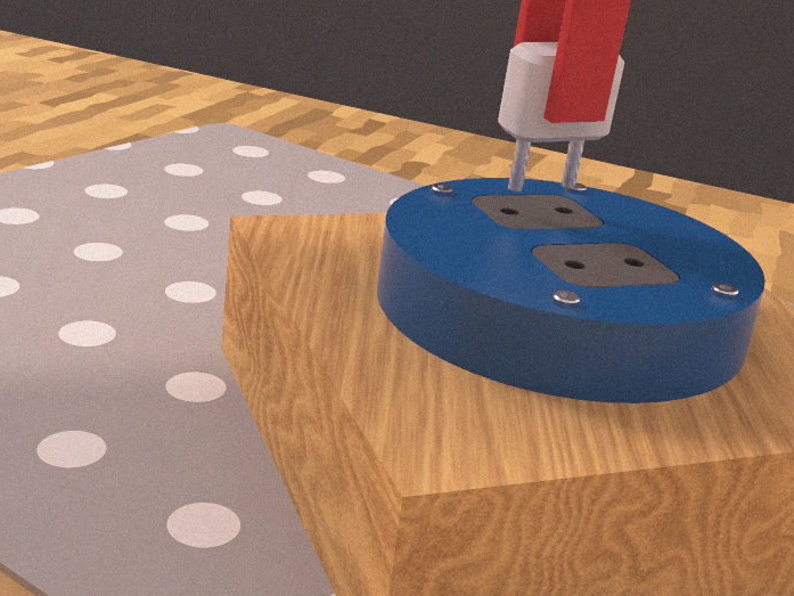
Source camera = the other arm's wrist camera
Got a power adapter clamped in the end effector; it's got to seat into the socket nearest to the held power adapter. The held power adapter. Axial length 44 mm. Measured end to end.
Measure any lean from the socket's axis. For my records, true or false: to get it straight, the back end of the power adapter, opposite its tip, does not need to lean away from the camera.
False
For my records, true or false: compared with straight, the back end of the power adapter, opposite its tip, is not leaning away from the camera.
True
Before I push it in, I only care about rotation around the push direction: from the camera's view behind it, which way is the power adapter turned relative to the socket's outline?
Counterclockwise
